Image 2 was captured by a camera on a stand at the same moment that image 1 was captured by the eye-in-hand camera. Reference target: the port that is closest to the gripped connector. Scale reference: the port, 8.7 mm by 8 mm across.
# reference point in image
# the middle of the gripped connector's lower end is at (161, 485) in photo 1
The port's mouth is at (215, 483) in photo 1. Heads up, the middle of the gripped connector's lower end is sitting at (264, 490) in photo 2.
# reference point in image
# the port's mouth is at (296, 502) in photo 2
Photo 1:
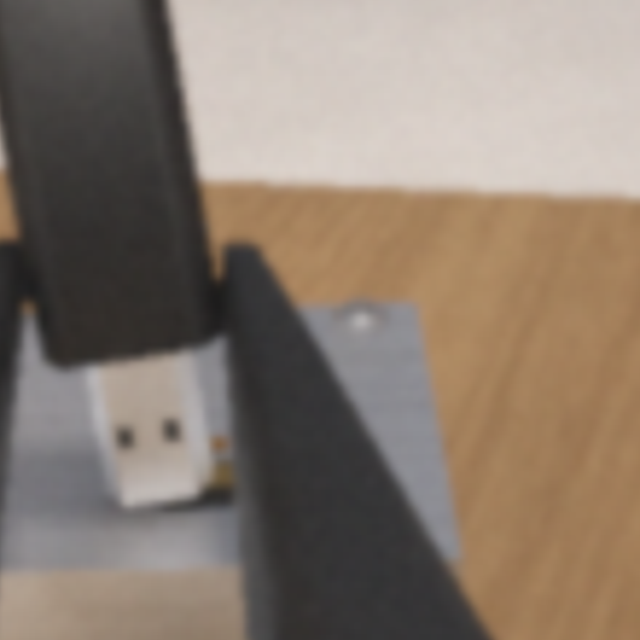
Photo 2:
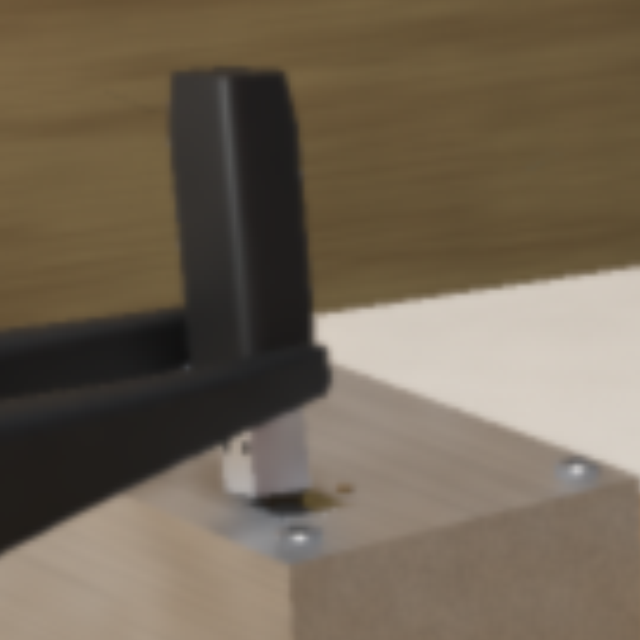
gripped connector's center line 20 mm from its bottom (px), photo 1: (115, 239)
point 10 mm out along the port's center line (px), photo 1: (210, 365)
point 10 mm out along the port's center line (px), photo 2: (291, 419)
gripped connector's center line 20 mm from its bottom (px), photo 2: (249, 317)
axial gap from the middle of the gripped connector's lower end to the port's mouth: 1 mm
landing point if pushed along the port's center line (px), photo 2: (265, 497)
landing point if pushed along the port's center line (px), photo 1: (161, 494)
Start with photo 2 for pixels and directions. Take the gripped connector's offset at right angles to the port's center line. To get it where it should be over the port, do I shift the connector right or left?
right
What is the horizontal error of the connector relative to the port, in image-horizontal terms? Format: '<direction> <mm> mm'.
left 4 mm
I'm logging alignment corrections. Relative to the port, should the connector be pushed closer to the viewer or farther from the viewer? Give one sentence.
It should be pushed closer to the viewer.
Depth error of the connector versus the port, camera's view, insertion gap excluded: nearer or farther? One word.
farther
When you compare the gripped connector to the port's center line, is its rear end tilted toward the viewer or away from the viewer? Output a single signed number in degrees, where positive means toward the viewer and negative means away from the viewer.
-7
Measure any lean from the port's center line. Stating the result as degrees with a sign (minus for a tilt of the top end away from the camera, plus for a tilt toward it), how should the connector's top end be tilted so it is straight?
+7°
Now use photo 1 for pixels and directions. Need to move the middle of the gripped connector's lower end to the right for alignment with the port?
yes
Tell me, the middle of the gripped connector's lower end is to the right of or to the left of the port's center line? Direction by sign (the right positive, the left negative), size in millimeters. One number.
-4
